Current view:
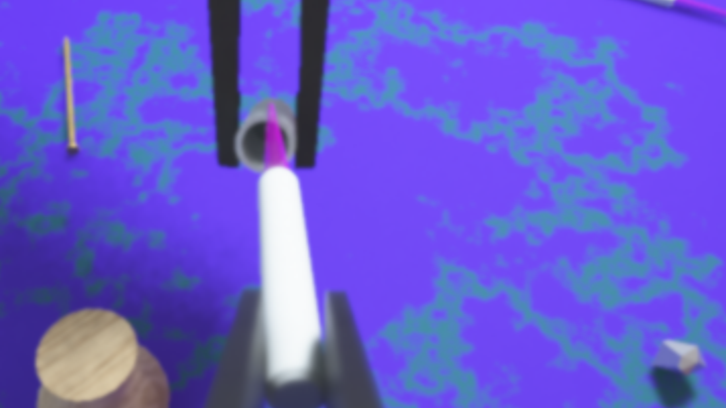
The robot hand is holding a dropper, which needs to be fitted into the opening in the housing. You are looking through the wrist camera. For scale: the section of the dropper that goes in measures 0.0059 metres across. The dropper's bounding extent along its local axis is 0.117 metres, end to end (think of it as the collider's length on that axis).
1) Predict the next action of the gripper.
Tilt the dropper's tail end 3.3 degrees to the left and 12.8 degrees toward the top of the picture, pivoting on its tip. Shift the dropper 10.8 mm toward the bottom of the picture. Then slide it straight in.
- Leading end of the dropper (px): (270,105)
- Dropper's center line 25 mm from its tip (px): (273,138)
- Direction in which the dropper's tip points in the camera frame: [-0.03, -0.36, 0.93]
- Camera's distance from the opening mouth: 21.0 cm
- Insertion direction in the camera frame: [0.03, -0.14, 0.99]
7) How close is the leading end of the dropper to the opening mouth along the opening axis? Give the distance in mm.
Unclear from nearly end-on: probably 0 to 16 mm. A side view would help.
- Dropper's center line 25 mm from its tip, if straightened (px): (267,114)
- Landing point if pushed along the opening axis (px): (271,104)
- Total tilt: 13.2 degrees
